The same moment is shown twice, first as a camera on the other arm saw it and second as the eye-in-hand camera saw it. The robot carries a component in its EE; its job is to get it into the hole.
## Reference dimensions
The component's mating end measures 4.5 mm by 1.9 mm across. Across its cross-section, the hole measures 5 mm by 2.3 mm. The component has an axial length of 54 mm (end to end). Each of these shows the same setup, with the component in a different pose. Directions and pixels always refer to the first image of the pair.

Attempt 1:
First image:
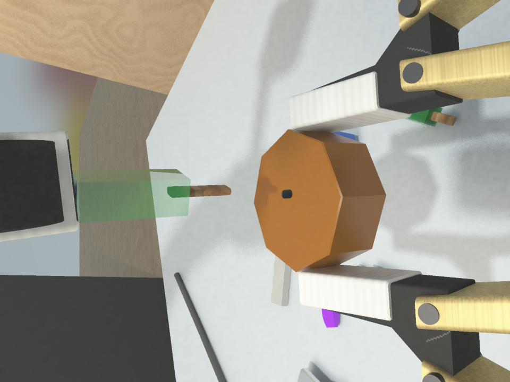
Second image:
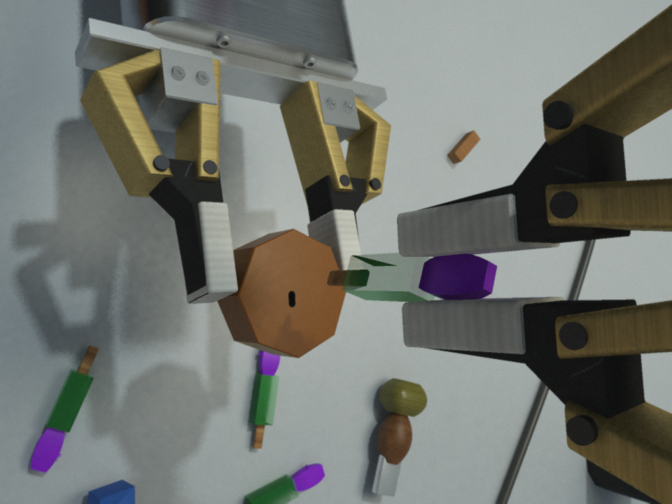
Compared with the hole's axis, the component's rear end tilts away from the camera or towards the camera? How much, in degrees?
2.0 degrees away
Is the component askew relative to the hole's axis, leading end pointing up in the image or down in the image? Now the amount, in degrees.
0.6 degrees up
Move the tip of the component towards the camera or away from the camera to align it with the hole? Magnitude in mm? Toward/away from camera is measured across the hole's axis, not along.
5.7 mm away
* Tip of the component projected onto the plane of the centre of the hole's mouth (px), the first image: [298, 188]

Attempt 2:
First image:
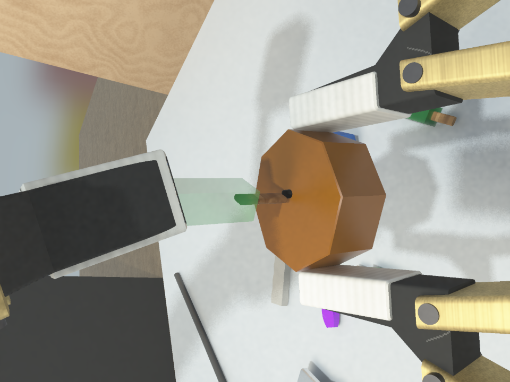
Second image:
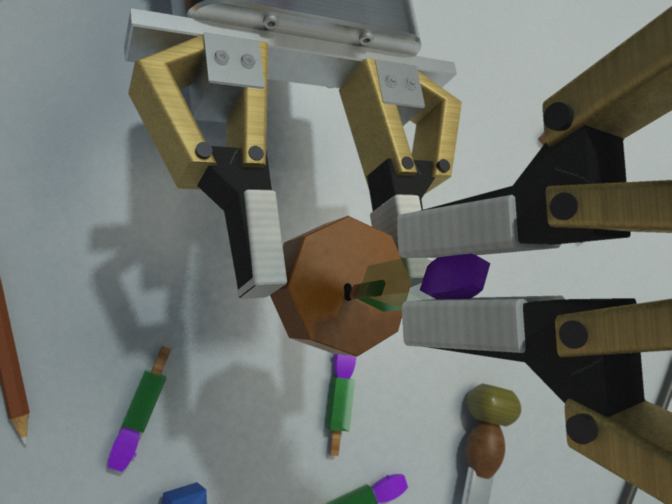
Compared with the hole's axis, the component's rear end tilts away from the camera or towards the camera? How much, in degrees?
1.7 degrees towards
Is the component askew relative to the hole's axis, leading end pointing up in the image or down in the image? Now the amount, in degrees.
0.2 degrees down
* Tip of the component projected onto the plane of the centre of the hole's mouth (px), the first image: [286, 197]

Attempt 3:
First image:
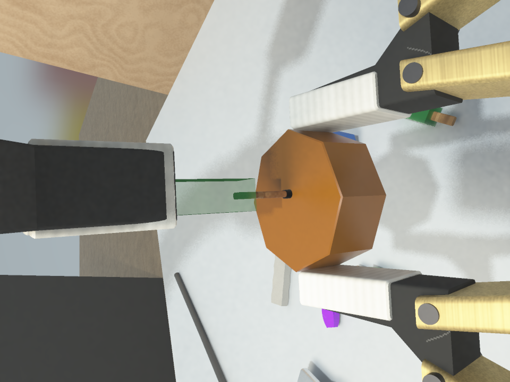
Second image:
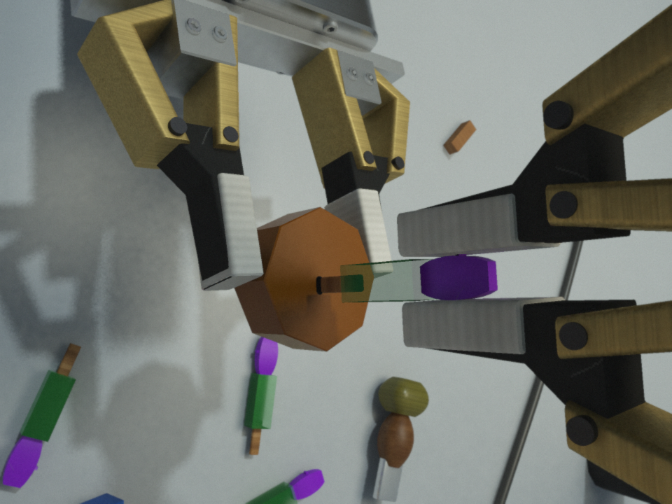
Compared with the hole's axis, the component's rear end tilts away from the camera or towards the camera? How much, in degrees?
0.0 degrees
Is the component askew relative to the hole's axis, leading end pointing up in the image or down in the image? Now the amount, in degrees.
0.0 degrees
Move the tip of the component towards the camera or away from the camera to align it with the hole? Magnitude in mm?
0.0 mm
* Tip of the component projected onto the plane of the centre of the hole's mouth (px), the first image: [286, 194]

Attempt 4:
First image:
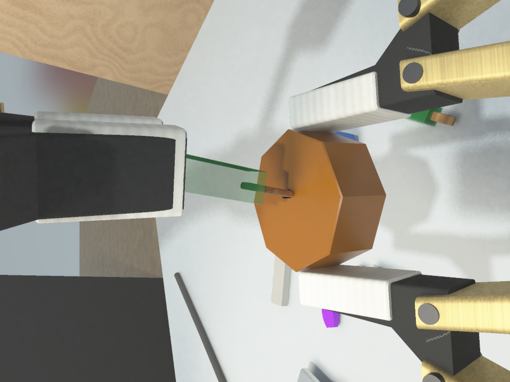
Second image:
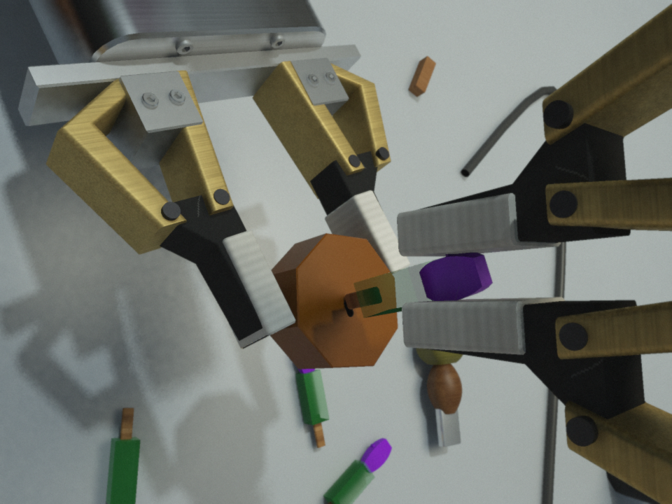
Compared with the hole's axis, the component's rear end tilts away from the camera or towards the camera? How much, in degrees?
3.6 degrees towards
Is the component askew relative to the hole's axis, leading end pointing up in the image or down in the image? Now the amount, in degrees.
9.9 degrees down
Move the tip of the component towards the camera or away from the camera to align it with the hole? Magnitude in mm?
1.9 mm away
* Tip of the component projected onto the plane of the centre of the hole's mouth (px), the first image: [290, 193]

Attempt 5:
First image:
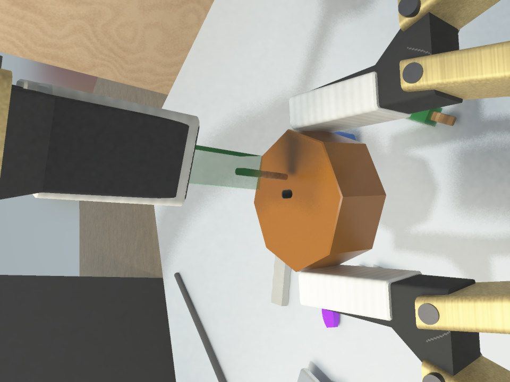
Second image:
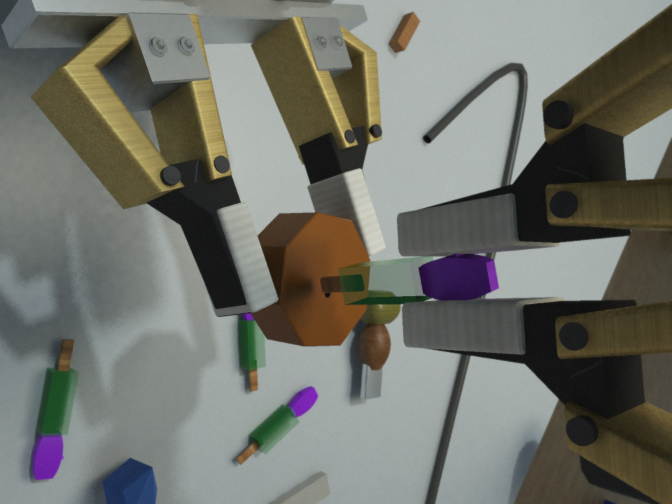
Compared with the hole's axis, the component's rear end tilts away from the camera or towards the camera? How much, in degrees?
7.6 degrees towards
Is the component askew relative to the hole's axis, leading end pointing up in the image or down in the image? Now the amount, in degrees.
5.6 degrees down
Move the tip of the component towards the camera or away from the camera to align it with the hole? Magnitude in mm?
2.9 mm away
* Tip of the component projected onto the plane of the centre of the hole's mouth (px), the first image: [292, 176]

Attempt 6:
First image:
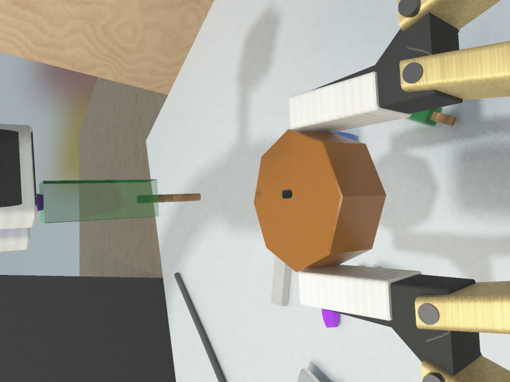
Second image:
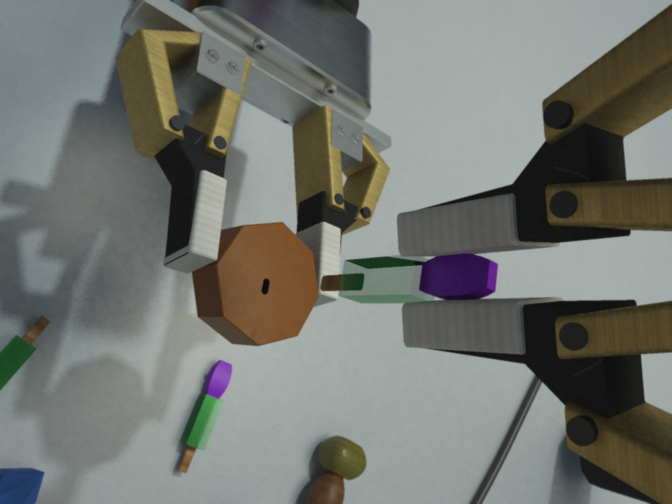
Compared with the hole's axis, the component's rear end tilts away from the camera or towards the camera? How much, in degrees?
0.5 degrees away
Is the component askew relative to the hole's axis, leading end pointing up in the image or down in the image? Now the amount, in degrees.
0.1 degrees up
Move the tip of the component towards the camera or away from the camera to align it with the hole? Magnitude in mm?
0.1 mm towards
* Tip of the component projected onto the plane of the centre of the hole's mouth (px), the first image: [286, 194]
